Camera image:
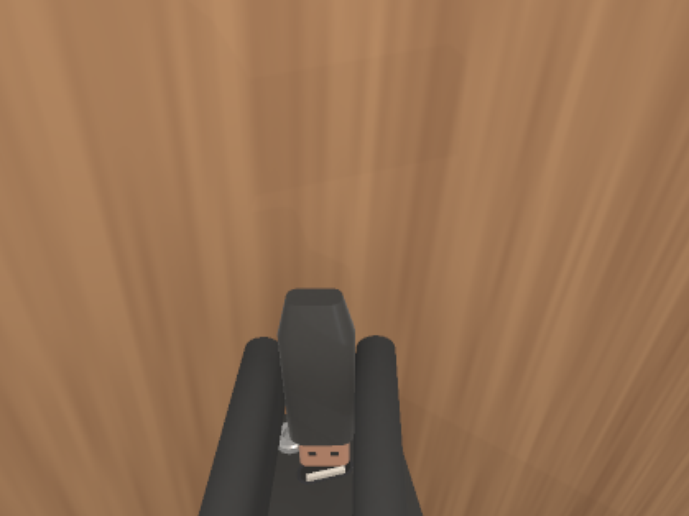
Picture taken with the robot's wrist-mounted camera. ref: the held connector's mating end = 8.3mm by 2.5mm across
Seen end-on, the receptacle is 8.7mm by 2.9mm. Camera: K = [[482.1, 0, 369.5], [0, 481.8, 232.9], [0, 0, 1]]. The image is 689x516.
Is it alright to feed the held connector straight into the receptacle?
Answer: No. Swing the held connector's back end 2.9 degrees toward the viewer, pivoting on its leading end. Turn it 12.5 degrees anticlockwise, as seen from its back end. Then guide it straight in.
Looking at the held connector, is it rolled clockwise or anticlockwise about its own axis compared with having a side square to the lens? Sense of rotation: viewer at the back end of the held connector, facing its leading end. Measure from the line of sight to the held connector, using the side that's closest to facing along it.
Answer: Clockwise
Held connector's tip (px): (324, 459)
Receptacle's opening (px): (325, 469)
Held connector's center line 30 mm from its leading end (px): (315, 322)
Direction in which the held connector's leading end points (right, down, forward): [-0.01, 0.86, 0.50]
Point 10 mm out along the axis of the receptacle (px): (321, 433)
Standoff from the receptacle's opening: 0.003 m
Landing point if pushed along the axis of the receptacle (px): (325, 468)
